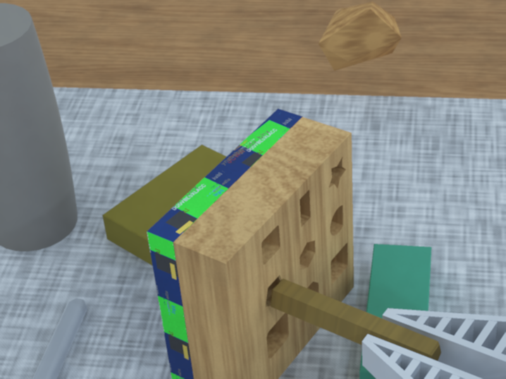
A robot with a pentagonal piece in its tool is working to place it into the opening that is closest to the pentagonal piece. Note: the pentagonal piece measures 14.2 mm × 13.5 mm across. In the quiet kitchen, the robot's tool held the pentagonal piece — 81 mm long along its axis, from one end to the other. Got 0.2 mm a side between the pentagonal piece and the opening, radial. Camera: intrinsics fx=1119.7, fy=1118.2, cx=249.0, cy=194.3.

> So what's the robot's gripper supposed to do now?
It's lined up and straight, so push it straight in.
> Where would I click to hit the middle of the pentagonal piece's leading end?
[277, 292]
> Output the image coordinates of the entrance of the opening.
[274, 292]
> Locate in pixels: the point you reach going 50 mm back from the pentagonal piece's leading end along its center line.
[372, 332]
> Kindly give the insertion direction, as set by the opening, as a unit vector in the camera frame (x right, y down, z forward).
[-0.83, -0.31, 0.47]
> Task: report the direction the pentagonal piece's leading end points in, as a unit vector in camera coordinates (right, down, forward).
[-0.83, -0.31, 0.47]
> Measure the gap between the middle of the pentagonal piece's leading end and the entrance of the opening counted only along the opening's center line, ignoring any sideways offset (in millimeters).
1.3 mm
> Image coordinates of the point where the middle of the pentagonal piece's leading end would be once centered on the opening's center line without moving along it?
[277, 292]
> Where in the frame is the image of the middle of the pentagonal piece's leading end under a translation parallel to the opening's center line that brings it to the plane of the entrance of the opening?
[274, 292]
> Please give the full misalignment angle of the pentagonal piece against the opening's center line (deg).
0 deg
